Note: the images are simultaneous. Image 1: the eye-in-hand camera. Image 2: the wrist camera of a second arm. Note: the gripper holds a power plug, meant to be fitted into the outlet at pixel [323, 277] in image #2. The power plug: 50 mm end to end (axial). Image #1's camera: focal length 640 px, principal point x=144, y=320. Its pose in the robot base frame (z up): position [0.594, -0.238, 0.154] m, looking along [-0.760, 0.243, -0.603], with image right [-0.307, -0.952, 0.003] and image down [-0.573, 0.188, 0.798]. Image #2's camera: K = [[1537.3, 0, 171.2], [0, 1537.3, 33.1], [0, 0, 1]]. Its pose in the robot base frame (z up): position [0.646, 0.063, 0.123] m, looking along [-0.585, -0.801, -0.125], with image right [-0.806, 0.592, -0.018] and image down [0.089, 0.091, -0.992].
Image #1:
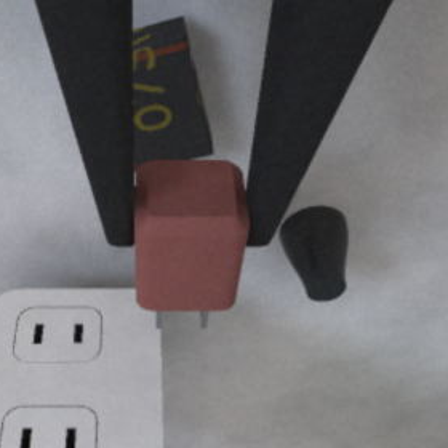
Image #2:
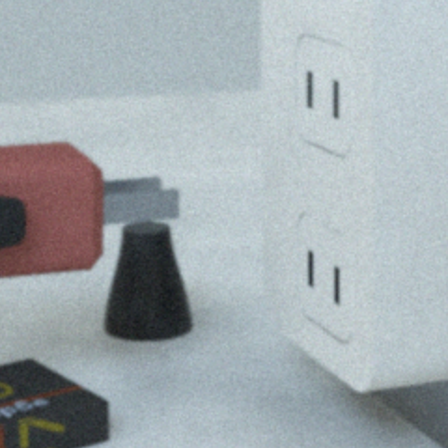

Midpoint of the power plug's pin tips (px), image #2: x=169, y=197
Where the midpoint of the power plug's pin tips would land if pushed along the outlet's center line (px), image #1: x=177, y=359
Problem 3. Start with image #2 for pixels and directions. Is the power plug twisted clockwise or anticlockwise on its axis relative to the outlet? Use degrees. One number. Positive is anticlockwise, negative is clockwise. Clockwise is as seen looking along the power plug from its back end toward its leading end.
0
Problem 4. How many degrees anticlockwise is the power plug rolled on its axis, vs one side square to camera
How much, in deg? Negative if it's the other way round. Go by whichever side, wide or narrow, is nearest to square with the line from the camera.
-14
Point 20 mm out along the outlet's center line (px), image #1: x=51, y=293
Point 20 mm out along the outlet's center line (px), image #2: x=230, y=287
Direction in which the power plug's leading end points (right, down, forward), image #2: [0.95, -0.04, 0.31]
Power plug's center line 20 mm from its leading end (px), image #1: x=184, y=275
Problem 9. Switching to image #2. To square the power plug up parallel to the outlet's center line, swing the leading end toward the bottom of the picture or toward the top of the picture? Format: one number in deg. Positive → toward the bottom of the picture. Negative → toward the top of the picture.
-1
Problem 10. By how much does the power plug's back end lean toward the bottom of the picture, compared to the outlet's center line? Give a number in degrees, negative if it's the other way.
-1
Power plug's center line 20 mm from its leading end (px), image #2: x=81, y=204
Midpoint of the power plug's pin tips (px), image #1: x=180, y=320
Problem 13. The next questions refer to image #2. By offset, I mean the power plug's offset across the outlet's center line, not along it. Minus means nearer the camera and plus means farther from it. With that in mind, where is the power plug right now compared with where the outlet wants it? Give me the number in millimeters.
+33.6 mm
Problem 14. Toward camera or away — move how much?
33.6 mm toward the camera.
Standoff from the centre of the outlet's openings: 20.0 mm
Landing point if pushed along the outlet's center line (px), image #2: x=254, y=189
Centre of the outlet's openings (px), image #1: x=58, y=333
